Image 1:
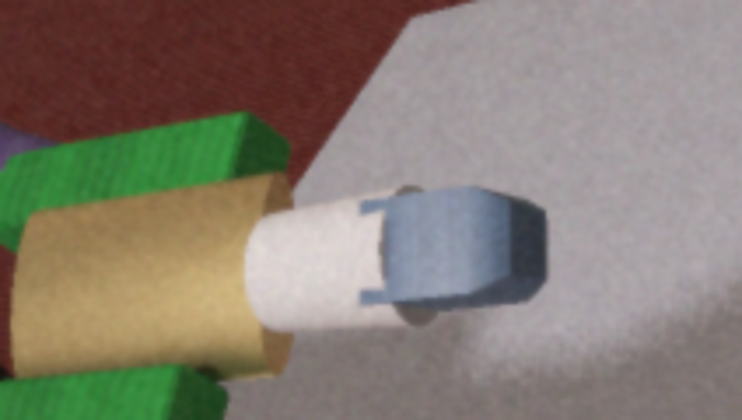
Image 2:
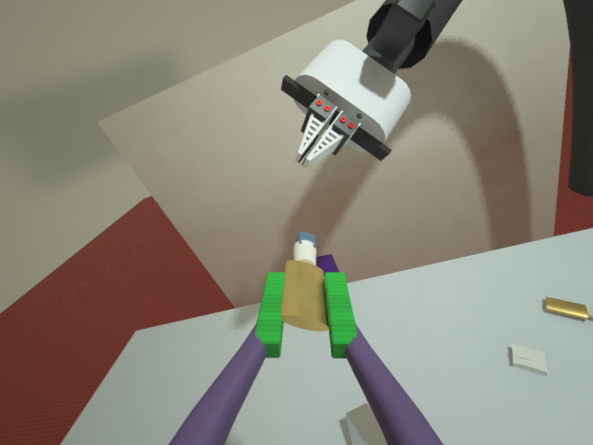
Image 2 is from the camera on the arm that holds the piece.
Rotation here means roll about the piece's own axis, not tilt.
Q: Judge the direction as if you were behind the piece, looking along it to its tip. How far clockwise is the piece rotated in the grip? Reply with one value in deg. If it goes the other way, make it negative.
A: 18
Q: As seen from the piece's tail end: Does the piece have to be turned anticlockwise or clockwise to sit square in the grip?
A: Anticlockwise
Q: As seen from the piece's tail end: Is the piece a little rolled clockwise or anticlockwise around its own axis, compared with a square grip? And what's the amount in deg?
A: 18 degrees clockwise
